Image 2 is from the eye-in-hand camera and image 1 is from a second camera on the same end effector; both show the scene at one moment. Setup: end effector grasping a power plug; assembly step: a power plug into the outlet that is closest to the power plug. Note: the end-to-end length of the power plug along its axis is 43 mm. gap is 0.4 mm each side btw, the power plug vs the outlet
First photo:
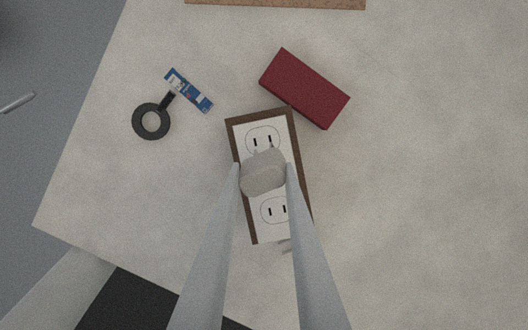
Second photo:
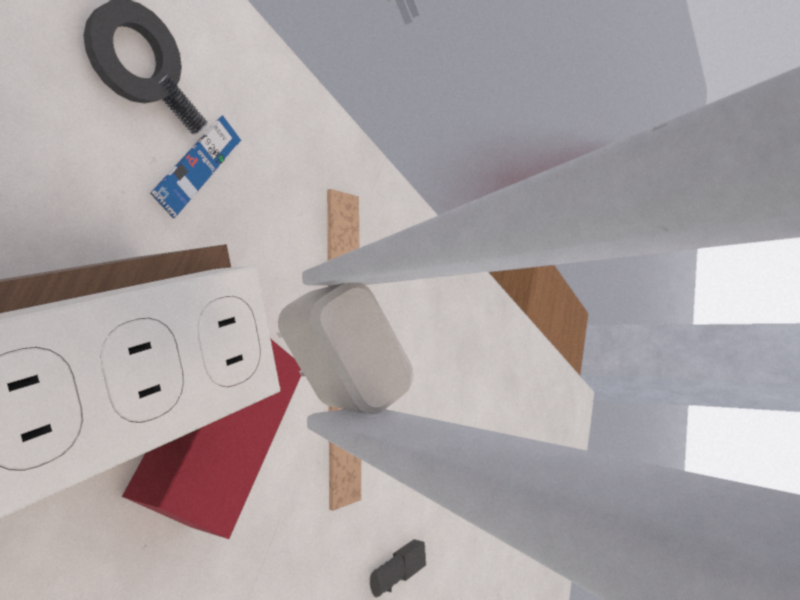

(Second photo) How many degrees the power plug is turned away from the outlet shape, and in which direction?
16° counterclockwise
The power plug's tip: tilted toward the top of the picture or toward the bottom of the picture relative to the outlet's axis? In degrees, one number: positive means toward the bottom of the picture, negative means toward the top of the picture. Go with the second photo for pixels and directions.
1
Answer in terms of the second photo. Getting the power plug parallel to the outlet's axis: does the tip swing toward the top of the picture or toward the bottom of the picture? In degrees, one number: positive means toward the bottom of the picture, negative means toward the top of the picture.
-1
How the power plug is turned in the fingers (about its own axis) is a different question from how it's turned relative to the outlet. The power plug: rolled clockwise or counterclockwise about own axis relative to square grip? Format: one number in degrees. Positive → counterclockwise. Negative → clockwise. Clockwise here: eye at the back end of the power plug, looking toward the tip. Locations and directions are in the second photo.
29
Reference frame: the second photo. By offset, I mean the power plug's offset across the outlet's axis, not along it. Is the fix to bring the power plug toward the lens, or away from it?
Away from the lens, 4.2 mm.
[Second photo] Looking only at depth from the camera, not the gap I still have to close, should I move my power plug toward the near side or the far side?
Toward the far side.
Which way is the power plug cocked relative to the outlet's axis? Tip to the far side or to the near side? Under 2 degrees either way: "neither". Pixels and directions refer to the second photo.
Far side
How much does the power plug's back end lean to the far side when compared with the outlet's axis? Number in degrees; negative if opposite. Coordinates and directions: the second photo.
-24
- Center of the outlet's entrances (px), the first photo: (262, 140)
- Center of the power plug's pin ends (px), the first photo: (264, 148)
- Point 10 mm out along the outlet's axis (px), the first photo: (262, 141)
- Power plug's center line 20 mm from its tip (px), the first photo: (263, 163)
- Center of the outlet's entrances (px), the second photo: (230, 341)
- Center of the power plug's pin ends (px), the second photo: (297, 348)
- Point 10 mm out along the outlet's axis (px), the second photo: (251, 341)
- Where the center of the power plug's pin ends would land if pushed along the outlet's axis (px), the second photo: (219, 347)
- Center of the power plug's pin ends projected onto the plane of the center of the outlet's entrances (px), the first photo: (264, 145)
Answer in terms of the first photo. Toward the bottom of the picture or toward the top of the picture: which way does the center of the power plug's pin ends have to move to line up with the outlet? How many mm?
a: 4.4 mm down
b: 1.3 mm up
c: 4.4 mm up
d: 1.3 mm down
c
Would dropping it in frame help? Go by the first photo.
No
